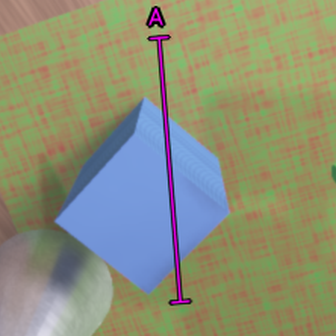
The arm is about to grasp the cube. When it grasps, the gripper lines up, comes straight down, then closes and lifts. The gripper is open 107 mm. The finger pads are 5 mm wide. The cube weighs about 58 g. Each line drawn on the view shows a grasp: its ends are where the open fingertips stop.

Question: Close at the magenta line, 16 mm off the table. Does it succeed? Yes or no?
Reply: No
